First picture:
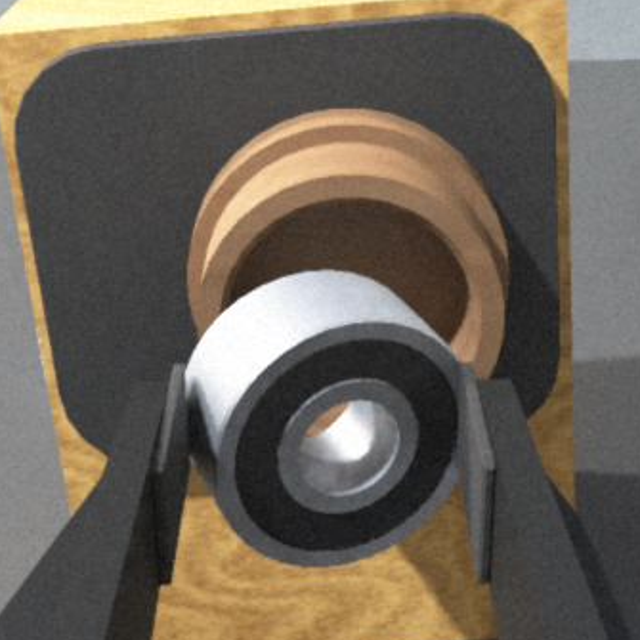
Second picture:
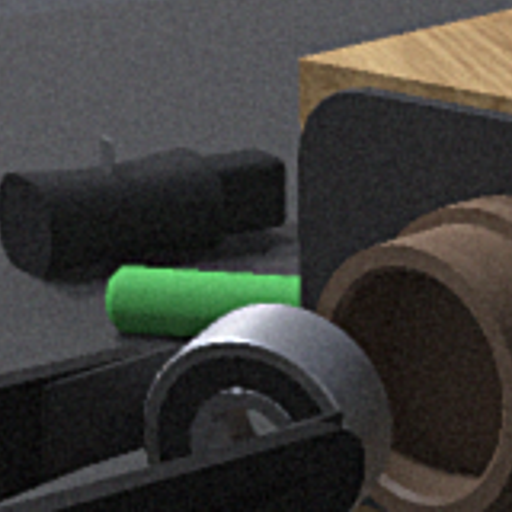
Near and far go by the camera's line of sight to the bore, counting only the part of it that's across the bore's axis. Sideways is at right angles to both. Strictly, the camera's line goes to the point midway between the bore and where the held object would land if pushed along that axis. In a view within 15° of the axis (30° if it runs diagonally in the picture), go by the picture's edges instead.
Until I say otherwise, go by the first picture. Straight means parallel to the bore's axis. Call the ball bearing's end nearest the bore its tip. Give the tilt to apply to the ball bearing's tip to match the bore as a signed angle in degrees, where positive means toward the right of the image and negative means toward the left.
+21°

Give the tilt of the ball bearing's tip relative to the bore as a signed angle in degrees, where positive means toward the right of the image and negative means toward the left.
-21°

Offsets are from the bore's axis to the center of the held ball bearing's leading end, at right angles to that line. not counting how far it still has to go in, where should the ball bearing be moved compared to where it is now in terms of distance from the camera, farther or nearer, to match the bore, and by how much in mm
nearer, 0.7 mm

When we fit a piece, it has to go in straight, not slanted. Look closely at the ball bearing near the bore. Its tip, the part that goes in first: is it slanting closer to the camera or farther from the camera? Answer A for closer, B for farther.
A

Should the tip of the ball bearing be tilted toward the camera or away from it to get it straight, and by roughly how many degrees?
Away from the camera, 4°

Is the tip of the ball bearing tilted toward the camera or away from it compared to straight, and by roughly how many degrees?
Toward the camera, 4°

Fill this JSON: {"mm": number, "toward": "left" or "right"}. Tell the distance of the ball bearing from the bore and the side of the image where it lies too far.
{"mm": 4.6, "toward": "left"}

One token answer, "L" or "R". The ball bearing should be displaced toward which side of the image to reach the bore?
R

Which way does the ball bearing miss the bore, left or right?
left
